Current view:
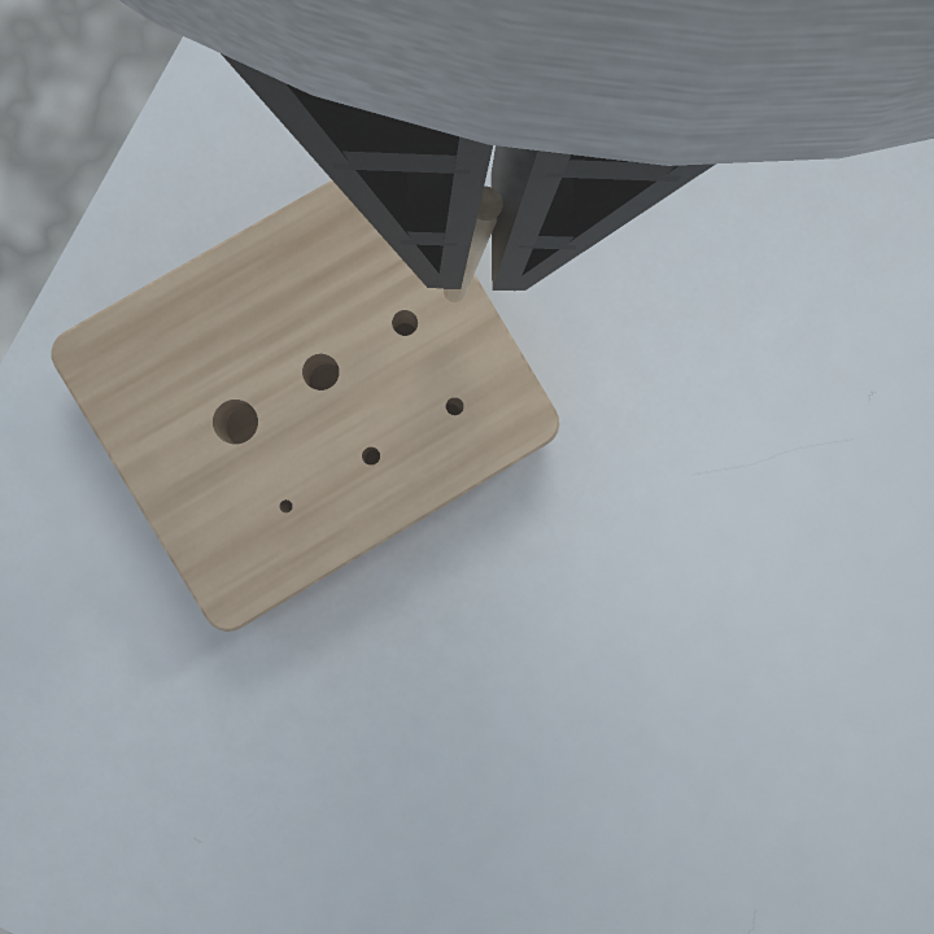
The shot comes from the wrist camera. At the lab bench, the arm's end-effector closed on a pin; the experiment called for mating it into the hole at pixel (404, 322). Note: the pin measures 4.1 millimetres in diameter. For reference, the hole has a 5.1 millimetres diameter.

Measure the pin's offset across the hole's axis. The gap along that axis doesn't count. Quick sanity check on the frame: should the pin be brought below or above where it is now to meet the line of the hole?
Below

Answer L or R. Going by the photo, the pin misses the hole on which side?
R

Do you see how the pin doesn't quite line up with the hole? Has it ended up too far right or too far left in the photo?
It's ended up too far right.

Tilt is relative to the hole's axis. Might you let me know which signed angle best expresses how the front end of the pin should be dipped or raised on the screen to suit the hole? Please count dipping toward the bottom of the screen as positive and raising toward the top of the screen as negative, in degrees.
+2°

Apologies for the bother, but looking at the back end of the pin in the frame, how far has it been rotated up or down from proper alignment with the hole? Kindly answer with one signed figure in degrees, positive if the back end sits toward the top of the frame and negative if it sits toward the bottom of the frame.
-2°

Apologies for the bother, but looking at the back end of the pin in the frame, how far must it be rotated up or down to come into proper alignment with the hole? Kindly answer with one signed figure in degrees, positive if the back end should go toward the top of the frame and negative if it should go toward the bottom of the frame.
+2°
